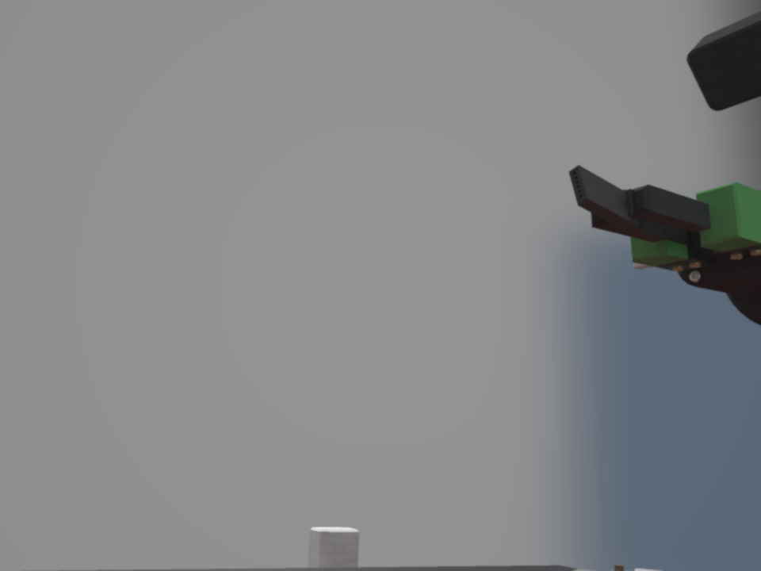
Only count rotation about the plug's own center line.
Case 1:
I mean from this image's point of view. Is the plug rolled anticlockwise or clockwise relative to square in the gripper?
Anticlockwise
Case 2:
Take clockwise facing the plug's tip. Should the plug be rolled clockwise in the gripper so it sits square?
Yes
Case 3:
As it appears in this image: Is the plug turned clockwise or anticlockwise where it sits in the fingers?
Anticlockwise
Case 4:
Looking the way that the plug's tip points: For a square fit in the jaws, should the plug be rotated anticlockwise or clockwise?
Anticlockwise
